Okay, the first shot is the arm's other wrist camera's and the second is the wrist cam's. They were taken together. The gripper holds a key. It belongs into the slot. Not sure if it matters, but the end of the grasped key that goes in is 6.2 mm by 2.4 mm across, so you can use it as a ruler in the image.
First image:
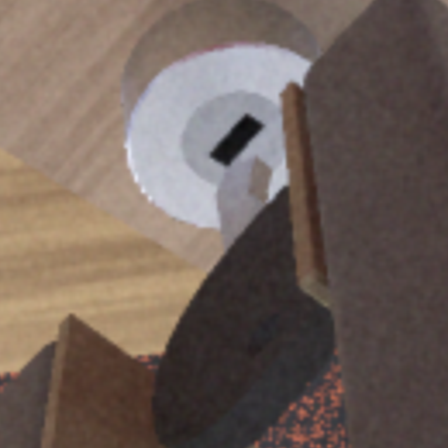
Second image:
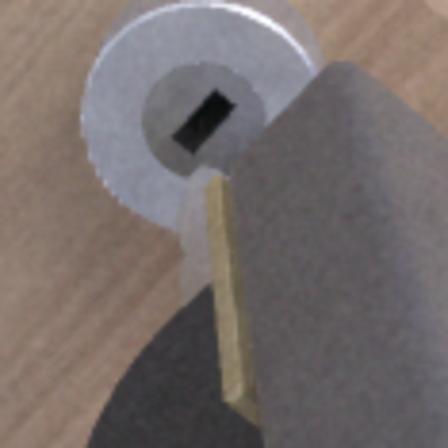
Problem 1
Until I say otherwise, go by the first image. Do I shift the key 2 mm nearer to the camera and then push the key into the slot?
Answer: Not yet. That move goes the wrong way. Tilt the key's rear end 14° further from the camera, pivoting on its tip. Move the key 2 mm further from the camera. Then slide it straight in.
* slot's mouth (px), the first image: (236, 140)
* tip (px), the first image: (241, 168)
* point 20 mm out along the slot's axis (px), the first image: (261, 250)
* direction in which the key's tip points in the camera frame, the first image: [-0.09, -0.14, 0.99]
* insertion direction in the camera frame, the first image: [-0.15, -0.37, 0.92]
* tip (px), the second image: (204, 179)
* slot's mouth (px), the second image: (203, 121)
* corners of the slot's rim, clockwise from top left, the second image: (214, 87), (237, 106), (193, 155), (170, 137)
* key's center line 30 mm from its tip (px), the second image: (200, 399)
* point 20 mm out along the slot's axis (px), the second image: (189, 197)
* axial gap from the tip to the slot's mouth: 9 mm
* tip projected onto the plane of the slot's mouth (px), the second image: (210, 145)
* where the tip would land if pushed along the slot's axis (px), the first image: (230, 121)
